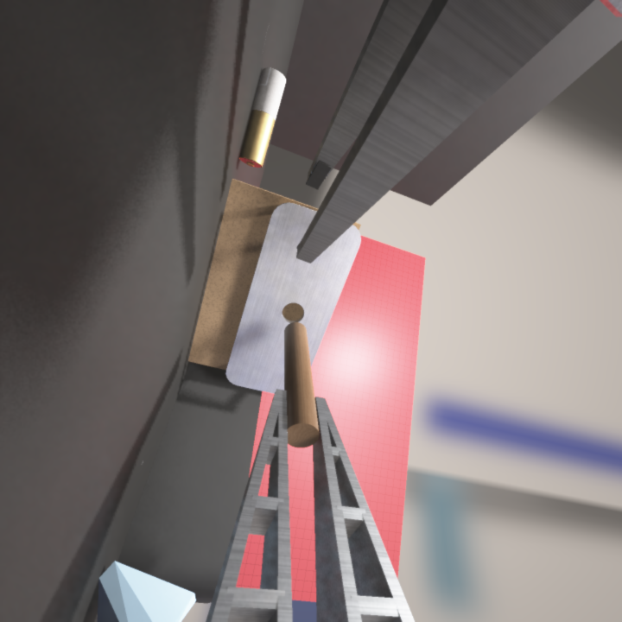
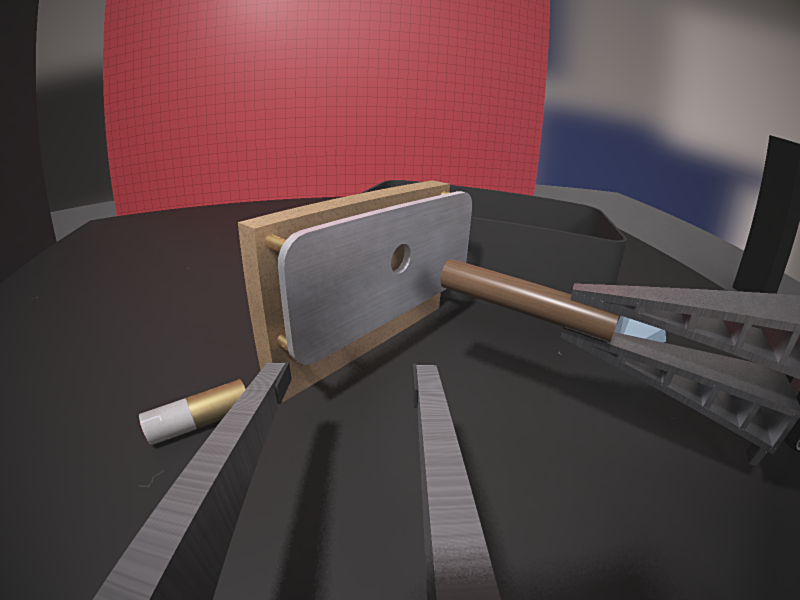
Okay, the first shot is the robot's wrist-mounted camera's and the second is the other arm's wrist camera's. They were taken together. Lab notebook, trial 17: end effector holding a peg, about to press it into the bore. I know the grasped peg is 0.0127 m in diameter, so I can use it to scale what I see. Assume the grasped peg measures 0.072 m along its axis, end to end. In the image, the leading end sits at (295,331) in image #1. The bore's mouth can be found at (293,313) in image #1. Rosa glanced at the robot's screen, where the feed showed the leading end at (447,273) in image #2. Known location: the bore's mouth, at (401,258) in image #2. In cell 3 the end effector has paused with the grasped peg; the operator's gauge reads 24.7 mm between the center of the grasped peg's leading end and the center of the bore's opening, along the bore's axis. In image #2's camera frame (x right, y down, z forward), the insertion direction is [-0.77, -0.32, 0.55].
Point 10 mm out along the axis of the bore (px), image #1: (294,319)
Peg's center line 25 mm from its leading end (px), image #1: (297,358)
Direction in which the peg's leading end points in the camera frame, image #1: [-0.05, -0.46, 0.89]
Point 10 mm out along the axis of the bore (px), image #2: (418,264)
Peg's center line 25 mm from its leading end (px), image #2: (502,290)
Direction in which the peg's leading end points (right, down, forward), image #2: [-0.83, -0.29, 0.48]
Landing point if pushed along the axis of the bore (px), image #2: (402,258)
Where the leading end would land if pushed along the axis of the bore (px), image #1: (292,314)

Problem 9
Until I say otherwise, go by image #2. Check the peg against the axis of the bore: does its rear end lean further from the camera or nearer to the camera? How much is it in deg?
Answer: 5° further

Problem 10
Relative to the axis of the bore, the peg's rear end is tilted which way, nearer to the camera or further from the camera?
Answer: Further

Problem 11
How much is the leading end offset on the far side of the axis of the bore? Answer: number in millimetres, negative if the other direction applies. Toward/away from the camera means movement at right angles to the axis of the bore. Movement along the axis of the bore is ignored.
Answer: 1
